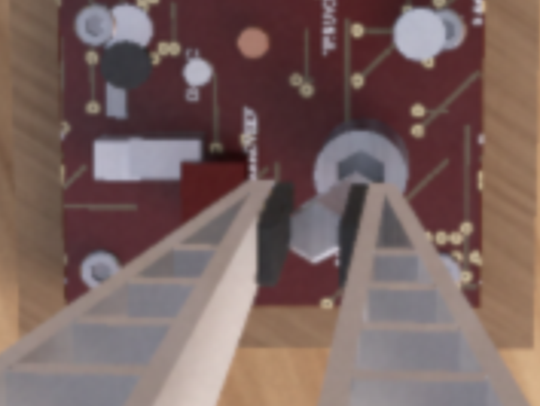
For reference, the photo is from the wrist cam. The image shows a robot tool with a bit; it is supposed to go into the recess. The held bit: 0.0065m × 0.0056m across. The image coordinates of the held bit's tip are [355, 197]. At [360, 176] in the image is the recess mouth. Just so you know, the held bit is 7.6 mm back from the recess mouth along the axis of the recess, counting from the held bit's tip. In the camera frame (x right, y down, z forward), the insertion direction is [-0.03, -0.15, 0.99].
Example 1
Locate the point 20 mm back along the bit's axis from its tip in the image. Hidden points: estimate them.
[335, 214]
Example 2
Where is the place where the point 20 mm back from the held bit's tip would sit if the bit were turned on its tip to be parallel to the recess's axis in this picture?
[345, 240]
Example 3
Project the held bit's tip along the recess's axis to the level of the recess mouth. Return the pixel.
[359, 183]
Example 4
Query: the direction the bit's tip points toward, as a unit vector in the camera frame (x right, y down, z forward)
[0.02, 0.00, 1.00]
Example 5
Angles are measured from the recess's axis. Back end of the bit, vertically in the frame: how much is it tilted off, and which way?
8.8°, up
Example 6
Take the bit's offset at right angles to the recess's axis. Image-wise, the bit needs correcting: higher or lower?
Higher
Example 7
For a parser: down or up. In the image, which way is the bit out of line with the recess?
down
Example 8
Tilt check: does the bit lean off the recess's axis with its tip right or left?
right
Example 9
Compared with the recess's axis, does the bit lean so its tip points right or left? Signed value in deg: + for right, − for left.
3.2
